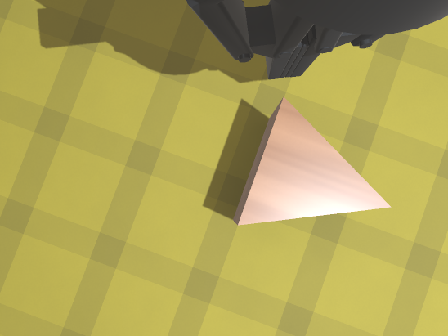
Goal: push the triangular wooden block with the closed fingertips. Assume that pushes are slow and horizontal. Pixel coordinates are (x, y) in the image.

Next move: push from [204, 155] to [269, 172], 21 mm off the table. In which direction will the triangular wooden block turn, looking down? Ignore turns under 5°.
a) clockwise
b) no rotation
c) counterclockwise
b
